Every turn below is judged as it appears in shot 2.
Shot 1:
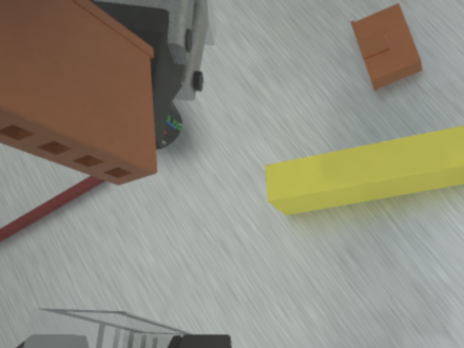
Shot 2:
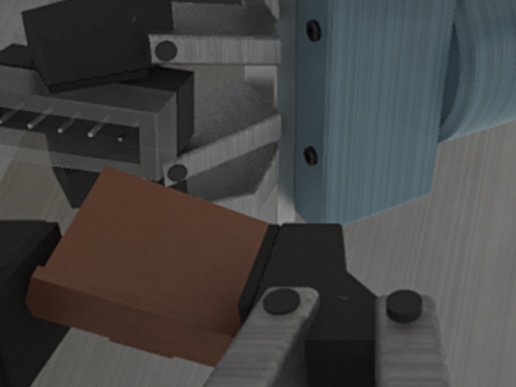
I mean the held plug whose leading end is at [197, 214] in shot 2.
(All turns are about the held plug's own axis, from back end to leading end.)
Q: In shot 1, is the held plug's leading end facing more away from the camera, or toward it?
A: toward

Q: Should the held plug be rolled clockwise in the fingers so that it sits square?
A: no
